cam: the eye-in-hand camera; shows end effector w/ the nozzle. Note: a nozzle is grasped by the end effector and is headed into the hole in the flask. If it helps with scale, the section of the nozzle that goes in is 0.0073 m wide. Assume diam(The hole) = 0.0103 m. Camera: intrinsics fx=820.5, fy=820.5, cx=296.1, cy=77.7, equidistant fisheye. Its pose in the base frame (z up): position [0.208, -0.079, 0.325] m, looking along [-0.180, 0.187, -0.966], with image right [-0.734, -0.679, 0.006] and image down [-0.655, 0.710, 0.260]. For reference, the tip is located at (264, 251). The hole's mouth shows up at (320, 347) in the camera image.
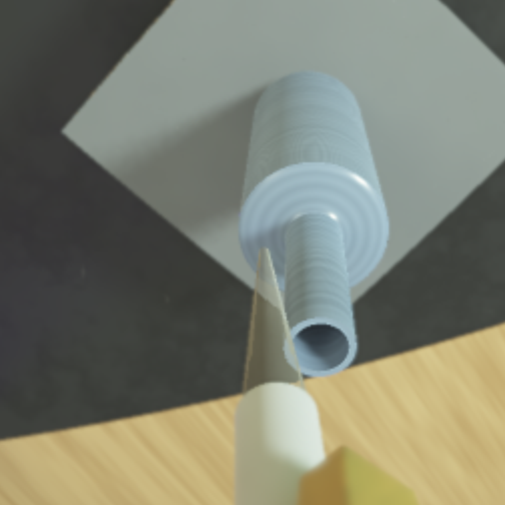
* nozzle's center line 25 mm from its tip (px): (269, 329)
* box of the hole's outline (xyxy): [291, 323, 349, 371]
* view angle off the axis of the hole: 34°
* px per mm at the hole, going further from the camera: 4.6
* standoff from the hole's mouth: 10 mm
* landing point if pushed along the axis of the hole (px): (265, 222)

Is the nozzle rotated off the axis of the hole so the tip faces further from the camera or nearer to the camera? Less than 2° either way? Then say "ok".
further

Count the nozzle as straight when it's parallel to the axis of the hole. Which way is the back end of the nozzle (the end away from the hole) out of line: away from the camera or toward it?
Toward it

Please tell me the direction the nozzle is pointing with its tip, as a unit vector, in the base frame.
[0.00, 0.09, -1.00]

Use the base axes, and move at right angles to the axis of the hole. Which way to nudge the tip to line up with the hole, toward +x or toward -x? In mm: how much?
24 mm -x

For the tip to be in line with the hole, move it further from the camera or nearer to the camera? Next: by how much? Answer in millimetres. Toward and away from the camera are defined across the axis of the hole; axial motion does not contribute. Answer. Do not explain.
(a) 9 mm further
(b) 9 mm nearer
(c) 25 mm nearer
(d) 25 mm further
d

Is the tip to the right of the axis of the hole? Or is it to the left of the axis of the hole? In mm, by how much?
9 mm left

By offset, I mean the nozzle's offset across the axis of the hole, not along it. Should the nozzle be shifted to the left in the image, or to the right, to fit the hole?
It should be shifted to the right.

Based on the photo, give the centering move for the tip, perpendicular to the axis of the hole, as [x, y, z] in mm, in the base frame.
[-23.6, 11.9, 0.0]

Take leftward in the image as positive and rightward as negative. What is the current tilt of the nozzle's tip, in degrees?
3°

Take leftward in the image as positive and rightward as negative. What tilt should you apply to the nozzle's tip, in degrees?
-3°
